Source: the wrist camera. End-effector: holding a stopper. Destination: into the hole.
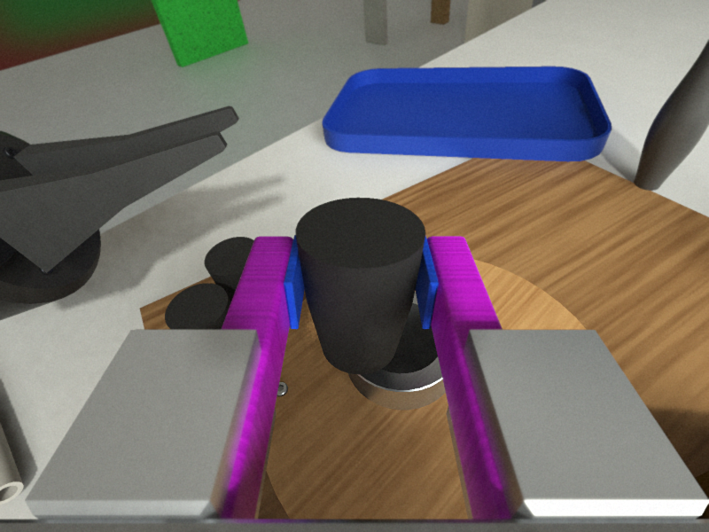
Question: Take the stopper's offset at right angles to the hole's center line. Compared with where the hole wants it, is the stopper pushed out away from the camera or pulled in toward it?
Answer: Pulled in

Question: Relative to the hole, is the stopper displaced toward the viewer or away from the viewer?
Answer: Toward the viewer

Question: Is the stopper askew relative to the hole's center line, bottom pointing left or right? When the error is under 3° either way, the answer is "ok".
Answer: left

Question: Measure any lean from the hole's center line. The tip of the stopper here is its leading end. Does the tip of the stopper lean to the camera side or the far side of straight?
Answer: It leans to the camera side, by 8°.

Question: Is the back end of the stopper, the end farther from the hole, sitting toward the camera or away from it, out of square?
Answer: Away from it
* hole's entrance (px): (400, 334)
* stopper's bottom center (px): (359, 343)
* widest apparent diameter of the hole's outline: 85 px
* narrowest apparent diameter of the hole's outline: 72 px
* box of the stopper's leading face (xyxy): [321, 316, 396, 374]
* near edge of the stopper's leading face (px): (360, 374)
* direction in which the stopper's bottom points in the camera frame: [0.00, 0.79, 0.62]
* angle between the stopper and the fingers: 90°
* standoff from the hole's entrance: 11.4 mm
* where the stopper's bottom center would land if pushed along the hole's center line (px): (362, 363)
